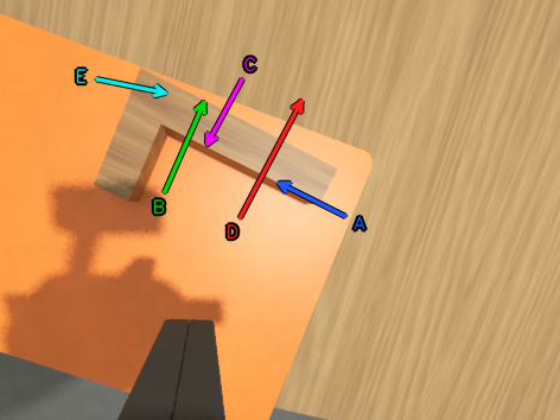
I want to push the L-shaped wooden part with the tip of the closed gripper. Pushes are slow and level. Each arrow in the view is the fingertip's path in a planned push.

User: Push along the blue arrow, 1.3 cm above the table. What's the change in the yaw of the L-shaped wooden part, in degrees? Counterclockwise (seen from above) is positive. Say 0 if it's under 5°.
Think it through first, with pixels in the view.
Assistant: The push goes from (344, 216) to (279, 183).
In the view, it goes mostly left.
The center of mass is at (205, 146).
The push's line passes through the center of mass.
Pushing left, through the center of mass, slides it with almost no turn.
Answer: 0
